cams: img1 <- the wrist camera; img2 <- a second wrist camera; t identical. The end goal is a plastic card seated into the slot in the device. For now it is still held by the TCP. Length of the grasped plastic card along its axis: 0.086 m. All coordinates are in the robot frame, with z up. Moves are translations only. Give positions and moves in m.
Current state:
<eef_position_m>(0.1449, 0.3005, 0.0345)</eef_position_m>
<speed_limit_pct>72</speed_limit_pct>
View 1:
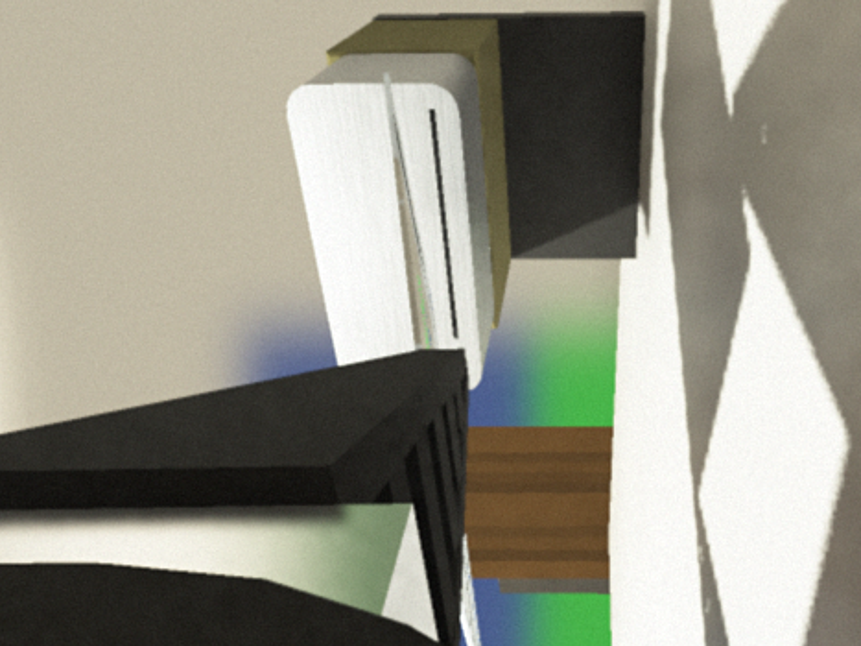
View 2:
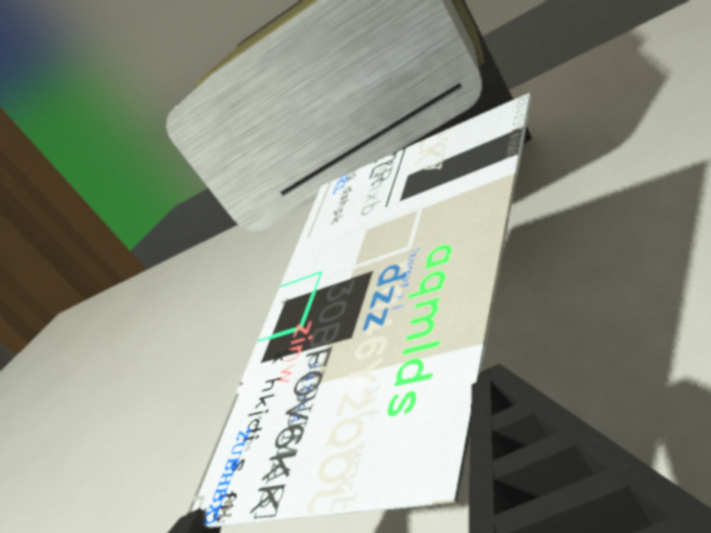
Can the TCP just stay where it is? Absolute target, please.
(0.1449, 0.3005, 0.0345)
